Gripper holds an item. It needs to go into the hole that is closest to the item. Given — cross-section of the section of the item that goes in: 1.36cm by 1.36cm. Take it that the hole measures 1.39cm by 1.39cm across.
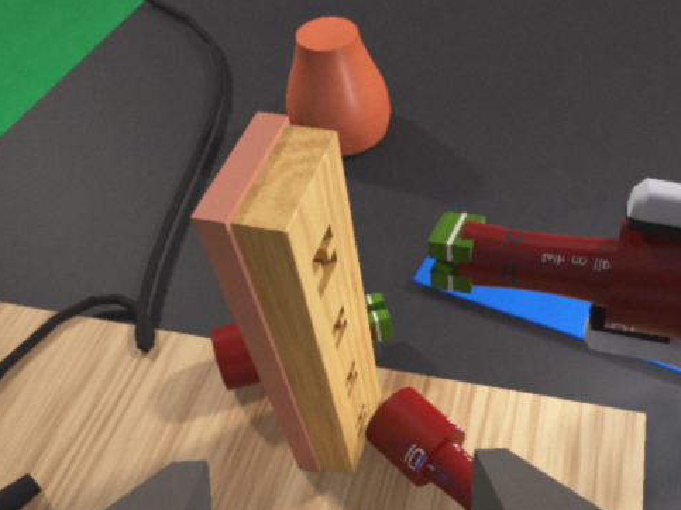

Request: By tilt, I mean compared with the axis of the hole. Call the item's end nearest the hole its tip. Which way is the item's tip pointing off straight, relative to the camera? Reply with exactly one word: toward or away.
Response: away
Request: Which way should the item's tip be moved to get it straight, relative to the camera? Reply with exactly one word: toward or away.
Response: toward
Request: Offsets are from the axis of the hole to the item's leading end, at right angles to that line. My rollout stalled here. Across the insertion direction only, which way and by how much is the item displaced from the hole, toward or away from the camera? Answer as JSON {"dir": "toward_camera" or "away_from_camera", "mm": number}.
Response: {"dir": "away_from_camera", "mm": 2.8}
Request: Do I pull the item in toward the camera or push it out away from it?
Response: Pull it in toward the camera, 2.8 mm.
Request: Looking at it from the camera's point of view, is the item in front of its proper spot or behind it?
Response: behind
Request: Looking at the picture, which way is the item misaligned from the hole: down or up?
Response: Up
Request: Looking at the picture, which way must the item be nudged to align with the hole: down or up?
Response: Down
